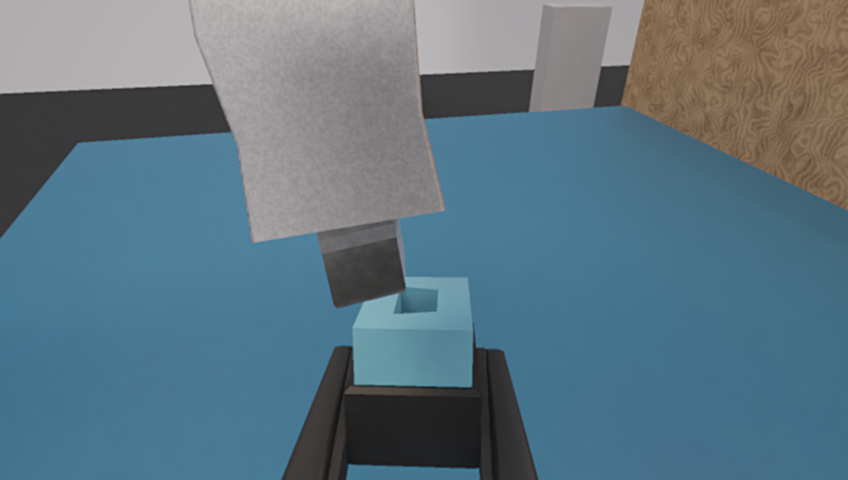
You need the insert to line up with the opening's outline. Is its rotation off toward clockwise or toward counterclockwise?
It's off toward counterclockwise.
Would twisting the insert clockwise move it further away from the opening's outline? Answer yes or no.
No
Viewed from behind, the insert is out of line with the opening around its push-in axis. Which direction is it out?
Counterclockwise
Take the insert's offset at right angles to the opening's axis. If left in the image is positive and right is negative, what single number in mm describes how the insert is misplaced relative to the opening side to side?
+5.6 mm
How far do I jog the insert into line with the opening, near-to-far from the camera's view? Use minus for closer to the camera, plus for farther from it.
+33.8 mm
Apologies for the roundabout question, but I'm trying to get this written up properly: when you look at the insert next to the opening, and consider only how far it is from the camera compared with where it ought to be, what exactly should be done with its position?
Move it farther from the camera
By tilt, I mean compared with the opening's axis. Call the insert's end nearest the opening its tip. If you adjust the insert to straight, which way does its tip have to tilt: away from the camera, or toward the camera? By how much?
Toward the camera, 3 degrees
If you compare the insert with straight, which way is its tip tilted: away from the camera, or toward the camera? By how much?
Away from the camera, 3 degrees
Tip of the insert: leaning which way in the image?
Right
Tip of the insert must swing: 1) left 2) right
1
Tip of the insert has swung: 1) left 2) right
2
